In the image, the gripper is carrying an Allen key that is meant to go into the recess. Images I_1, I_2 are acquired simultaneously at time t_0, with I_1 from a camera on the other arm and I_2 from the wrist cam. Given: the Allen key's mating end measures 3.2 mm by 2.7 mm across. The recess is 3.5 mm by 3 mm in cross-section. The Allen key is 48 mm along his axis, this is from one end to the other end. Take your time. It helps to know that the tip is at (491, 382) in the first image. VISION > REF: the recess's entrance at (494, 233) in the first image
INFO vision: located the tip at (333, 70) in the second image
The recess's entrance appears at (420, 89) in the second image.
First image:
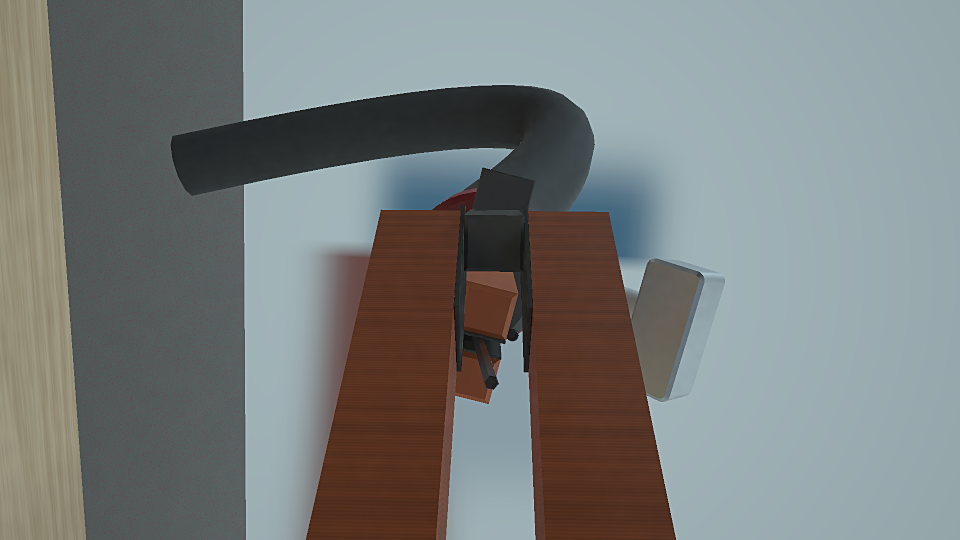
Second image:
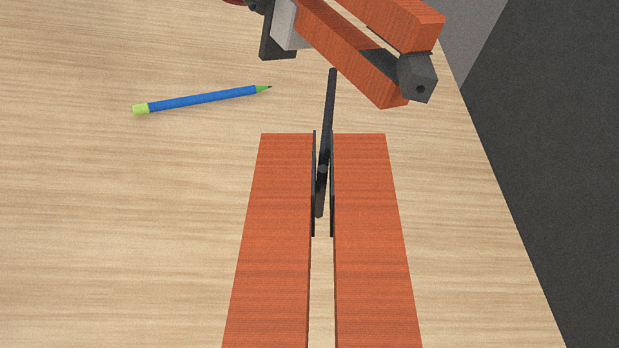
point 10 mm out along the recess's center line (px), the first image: (494, 229)
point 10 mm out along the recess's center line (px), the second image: (425, 105)
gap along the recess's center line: 0.9 mm
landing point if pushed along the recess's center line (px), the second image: (333, 69)
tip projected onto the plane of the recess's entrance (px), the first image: (491, 384)

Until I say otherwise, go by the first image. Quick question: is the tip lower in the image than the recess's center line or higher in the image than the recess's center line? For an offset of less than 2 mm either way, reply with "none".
lower

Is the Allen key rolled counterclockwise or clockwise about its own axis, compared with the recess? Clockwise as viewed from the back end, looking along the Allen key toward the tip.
counterclockwise

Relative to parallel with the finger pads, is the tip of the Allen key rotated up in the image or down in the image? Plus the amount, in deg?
up, 4 deg

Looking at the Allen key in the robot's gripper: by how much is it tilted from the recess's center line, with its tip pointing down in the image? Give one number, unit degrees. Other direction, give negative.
-2

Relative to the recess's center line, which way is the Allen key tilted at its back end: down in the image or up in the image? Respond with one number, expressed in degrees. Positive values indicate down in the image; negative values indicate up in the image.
2

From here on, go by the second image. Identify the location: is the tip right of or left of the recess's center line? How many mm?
left, 27.0 mm

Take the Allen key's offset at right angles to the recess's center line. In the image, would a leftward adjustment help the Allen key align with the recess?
No
